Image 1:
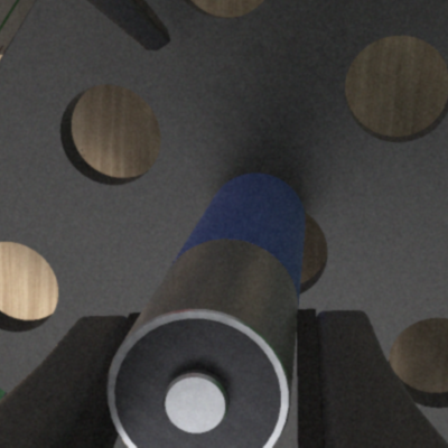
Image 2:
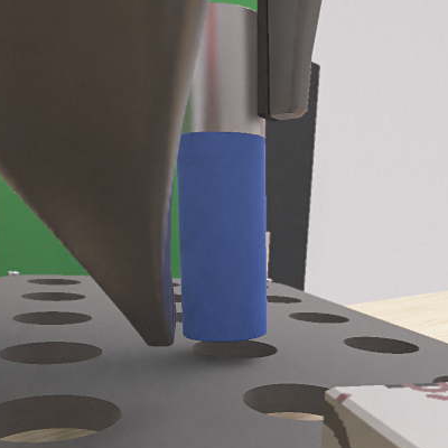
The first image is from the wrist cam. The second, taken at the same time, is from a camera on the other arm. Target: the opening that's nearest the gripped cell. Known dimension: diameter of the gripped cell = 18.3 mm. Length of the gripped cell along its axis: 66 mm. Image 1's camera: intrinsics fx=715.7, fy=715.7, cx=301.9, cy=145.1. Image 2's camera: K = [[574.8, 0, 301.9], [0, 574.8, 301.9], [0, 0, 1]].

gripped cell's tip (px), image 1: [256, 220]
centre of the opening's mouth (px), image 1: [277, 251]
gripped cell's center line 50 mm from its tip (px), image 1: [219, 333]
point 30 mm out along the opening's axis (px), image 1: [255, 321]
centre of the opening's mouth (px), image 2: [235, 348]
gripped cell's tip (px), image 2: [225, 333]
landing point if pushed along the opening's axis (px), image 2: [224, 356]
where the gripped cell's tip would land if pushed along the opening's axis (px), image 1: [260, 212]
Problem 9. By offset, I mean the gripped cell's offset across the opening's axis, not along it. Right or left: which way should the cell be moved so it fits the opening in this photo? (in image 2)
right
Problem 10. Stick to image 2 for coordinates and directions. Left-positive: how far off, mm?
2.5 mm
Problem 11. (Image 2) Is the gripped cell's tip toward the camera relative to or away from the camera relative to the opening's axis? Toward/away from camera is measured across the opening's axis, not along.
toward
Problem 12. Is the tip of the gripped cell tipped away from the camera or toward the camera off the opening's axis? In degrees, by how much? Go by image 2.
away, 1 deg
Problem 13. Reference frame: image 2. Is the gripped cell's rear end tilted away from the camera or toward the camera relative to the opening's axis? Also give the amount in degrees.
toward, 1 deg
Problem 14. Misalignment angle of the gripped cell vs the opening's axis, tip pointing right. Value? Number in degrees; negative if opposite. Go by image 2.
4
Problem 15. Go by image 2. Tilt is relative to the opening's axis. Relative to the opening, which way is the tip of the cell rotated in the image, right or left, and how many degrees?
Right, 4 degrees
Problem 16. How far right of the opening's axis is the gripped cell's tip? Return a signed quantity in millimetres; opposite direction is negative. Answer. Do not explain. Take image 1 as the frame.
-5.8
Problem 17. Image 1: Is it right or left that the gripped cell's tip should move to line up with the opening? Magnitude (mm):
right, 5.8 mm
